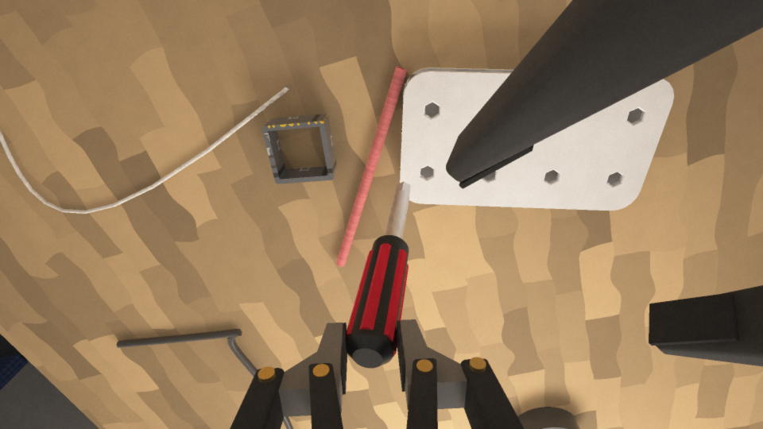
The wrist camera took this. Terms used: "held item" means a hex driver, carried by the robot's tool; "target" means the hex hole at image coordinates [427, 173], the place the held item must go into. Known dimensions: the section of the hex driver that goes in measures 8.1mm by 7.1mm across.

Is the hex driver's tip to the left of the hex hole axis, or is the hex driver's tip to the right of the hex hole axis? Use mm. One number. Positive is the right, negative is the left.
-13.5
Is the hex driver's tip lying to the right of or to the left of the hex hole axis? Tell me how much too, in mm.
13.5 mm left
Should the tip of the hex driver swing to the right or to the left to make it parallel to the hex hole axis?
left
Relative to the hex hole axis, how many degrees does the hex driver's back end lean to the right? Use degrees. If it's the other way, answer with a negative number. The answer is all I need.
-6.3
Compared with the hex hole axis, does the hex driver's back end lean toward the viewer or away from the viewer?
away
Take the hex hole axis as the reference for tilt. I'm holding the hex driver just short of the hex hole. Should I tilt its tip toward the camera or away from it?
Away from the camera.
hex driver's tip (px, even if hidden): (403, 187)
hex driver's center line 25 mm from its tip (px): (398, 212)
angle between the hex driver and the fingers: 14.1°
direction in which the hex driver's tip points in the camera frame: [0.15, -0.55, 0.82]
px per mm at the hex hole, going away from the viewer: 1.6
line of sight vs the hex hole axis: 23.7°
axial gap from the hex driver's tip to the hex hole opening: 20.9 mm
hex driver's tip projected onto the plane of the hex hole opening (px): (403, 172)
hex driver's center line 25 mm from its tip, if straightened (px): (403, 209)
